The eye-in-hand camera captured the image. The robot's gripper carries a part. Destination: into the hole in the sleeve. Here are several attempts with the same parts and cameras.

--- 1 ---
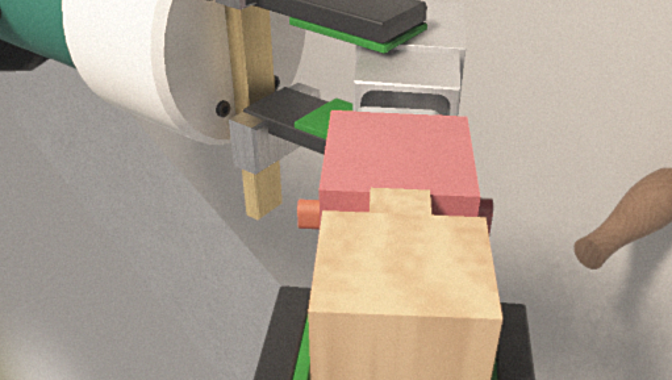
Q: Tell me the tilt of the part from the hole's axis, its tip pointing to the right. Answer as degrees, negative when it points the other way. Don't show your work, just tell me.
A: -3
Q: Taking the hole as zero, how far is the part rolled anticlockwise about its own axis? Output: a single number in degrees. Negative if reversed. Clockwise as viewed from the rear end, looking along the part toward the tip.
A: 0
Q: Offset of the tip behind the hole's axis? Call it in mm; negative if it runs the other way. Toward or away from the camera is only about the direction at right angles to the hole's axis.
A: -0.3
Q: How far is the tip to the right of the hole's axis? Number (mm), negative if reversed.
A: -1.8
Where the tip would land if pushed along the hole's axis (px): (396, 130)

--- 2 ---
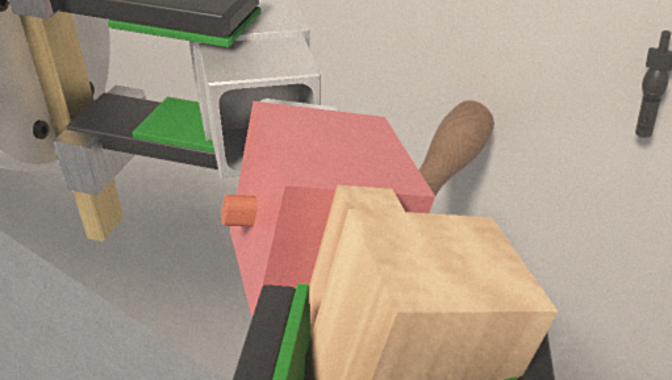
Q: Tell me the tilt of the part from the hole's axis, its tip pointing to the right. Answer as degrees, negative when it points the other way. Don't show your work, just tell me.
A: -2
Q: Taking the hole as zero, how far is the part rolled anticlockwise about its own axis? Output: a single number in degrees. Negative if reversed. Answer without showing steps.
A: -14
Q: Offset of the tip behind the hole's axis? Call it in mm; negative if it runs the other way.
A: 1.6
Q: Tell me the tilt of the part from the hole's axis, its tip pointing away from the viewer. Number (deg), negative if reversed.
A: 1
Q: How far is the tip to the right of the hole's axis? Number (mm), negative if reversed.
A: 3.8
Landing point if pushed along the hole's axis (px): (286, 129)

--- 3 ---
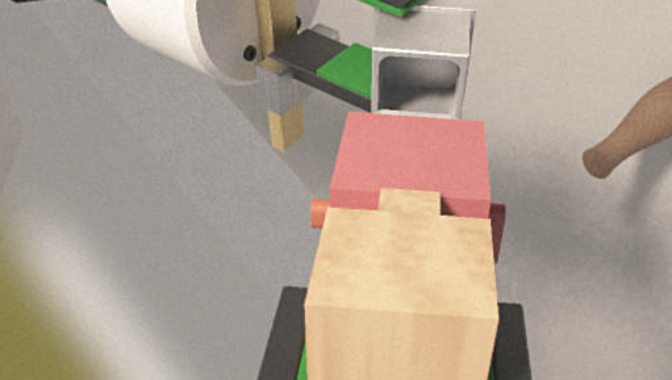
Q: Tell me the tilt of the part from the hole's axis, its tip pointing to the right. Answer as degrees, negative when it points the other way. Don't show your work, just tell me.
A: -1
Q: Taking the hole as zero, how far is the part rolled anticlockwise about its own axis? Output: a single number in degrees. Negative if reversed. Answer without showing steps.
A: 0
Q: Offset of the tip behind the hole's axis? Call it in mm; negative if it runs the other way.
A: -4.3
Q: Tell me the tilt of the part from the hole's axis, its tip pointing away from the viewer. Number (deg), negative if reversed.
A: 10
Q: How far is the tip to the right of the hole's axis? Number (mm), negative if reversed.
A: 0.3
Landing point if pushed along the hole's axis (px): (420, 79)

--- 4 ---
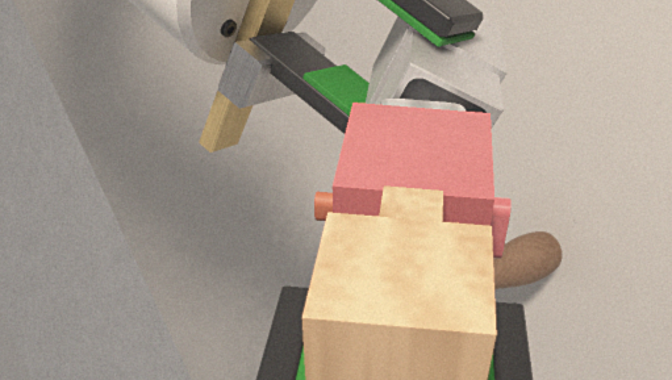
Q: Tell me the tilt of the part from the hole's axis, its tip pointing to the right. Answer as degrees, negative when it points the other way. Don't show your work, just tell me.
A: 1
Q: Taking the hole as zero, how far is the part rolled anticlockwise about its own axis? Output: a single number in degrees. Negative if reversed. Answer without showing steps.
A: 24
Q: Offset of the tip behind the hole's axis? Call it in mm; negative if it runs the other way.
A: -1.4
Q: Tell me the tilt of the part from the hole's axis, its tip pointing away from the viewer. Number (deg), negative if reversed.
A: -3
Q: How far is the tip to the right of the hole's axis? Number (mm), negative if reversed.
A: -2.7
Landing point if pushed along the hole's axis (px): (420, 124)

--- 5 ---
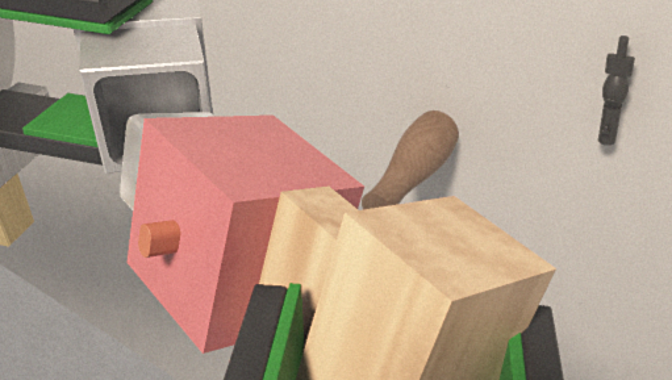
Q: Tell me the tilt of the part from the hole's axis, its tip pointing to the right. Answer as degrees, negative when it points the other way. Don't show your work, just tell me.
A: -24
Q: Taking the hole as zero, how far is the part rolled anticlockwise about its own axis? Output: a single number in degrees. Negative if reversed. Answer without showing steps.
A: -17
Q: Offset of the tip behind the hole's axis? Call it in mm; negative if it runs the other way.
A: 3.2
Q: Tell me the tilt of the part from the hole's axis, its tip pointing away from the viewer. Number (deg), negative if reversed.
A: -1
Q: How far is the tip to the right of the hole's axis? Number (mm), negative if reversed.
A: 0.2
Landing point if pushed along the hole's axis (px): (155, 133)

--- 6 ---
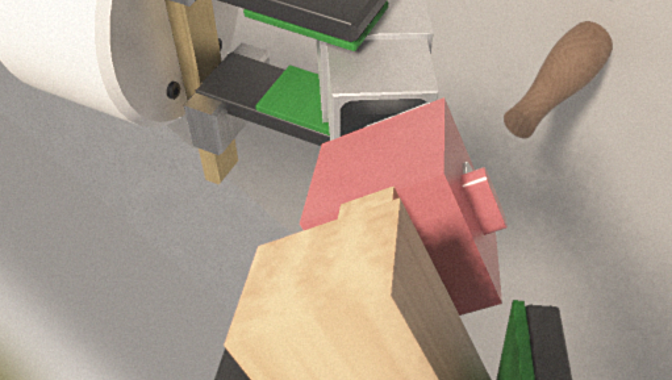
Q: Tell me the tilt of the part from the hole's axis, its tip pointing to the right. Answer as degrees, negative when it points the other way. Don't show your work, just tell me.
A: 8
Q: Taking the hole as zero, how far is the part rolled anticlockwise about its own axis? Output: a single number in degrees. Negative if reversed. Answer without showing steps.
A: 27
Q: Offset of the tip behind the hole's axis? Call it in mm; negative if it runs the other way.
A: -0.2
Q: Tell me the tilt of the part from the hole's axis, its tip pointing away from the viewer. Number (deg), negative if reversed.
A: 17
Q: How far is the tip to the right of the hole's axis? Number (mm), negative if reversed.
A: 6.8
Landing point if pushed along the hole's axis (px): (411, 127)

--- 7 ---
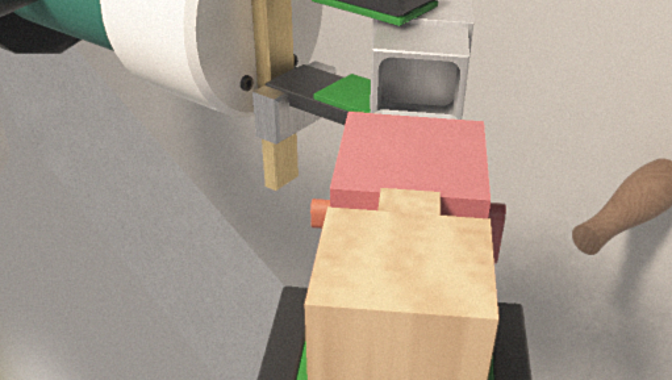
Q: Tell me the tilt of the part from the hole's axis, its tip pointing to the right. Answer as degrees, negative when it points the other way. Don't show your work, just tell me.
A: 0
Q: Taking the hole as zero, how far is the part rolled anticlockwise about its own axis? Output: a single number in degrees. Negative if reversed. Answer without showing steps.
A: 0
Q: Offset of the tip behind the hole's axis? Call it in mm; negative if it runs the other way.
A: 0.0
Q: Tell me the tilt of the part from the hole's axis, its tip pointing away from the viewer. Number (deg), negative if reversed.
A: 0
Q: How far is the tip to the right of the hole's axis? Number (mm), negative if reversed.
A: 0.0
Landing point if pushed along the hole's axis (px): (417, 98)

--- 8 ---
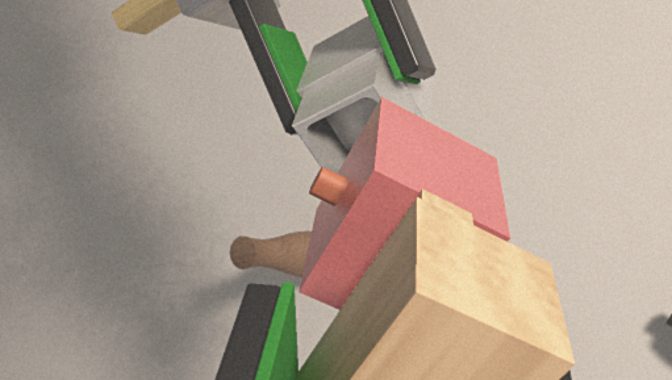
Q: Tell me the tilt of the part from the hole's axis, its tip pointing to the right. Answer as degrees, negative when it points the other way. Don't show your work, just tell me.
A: -2
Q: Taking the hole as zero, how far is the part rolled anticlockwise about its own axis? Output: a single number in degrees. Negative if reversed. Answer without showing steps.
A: 32
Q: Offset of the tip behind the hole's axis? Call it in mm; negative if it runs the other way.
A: -8.7
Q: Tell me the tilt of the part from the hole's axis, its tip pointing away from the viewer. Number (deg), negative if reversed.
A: 1
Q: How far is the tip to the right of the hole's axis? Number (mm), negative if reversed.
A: 11.5
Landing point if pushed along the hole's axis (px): (407, 121)
